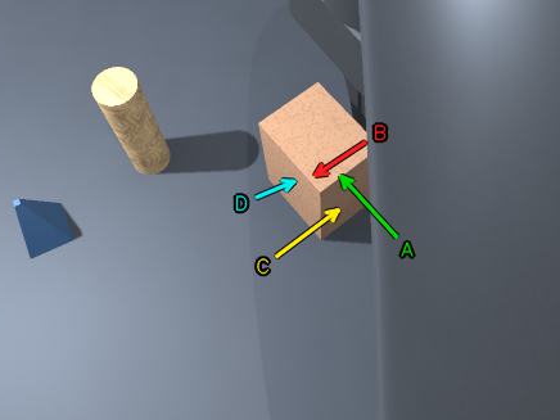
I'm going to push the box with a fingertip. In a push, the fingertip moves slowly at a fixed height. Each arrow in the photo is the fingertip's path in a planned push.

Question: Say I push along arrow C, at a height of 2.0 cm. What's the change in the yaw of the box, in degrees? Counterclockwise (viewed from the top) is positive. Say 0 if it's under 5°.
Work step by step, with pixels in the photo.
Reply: The push goes from (277, 255) to (337, 210).
In the photo, it goes mostly right.
The center of mass is at (319, 164). Projected to the push's height, it's at (320, 179).
The push's line passes below the center of mass.
Pushing right, below the center of mass, turns it counterclockwise.
Answer: 28
